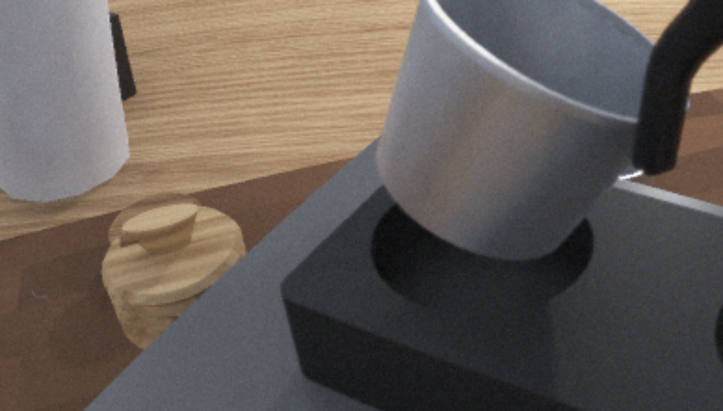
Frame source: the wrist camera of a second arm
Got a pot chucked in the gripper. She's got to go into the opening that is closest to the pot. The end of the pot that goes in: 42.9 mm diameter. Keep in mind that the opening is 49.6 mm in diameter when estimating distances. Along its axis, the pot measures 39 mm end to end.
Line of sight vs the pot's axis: 58 degrees
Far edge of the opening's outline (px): [479, 175]

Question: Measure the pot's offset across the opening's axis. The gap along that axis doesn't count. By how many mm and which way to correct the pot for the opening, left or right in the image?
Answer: 1.2 mm right

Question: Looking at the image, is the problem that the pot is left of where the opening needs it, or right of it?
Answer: It's left of it.
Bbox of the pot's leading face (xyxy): [376, 121, 566, 260]
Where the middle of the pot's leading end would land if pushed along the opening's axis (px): [476, 247]
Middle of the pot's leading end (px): [474, 185]
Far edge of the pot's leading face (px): [473, 130]
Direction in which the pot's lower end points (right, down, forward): [-0.47, 0.71, 0.53]
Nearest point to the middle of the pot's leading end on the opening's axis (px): [479, 176]
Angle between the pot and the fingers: 21 degrees
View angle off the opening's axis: 52 degrees
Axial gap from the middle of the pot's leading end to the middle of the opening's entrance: 1.64 cm
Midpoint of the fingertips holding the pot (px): [532, 98]

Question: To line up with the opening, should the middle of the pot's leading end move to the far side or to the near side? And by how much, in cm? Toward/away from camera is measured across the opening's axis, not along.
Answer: 0.33 cm to the far side

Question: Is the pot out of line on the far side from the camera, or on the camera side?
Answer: On the camera side, 3.3 mm.

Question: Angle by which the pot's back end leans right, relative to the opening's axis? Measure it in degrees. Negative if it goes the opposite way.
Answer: 26
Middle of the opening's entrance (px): [481, 238]
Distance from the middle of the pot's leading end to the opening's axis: 0.35 cm
